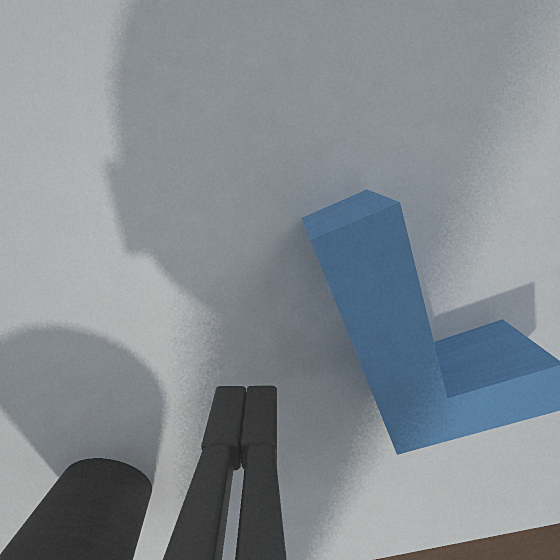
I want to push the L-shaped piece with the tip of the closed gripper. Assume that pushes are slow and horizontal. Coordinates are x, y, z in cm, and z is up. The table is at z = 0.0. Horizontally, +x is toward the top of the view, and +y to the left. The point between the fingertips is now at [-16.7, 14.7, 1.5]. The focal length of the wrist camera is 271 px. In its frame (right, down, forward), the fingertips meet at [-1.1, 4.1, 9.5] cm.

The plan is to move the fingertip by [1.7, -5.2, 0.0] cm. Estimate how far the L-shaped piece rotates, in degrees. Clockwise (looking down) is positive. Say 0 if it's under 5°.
0
